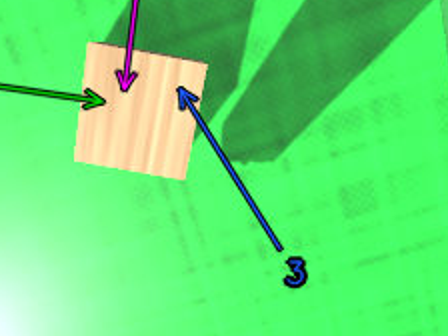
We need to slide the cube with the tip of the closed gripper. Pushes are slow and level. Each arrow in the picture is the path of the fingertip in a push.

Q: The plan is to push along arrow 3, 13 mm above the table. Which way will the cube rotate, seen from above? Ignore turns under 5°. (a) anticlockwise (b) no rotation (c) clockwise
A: a
